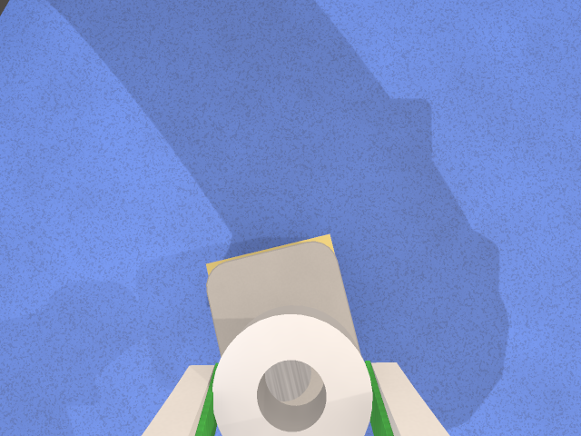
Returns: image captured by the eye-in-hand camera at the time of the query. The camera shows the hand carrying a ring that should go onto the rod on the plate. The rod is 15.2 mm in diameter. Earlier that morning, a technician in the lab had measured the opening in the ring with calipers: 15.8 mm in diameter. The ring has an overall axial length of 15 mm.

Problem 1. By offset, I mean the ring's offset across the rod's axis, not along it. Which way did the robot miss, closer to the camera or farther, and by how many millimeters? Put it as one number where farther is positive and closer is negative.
-1 mm
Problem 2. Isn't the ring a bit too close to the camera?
Yes
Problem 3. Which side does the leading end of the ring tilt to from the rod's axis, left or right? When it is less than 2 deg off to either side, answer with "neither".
right
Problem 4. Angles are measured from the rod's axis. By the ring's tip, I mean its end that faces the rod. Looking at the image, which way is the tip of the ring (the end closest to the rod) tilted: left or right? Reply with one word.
right
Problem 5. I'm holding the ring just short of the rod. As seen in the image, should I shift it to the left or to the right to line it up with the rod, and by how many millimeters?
To the left, 3 mm
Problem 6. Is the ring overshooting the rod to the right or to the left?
right
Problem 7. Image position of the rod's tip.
(283, 373)
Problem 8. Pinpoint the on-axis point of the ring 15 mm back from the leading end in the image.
(291, 395)
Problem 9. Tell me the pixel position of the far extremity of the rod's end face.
(283, 401)
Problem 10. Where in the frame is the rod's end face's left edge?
(256, 372)
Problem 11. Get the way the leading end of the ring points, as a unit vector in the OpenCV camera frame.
[0.06, 0.08, 1.00]
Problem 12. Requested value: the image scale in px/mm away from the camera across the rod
3.7
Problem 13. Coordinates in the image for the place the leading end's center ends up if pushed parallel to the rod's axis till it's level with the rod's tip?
(294, 368)
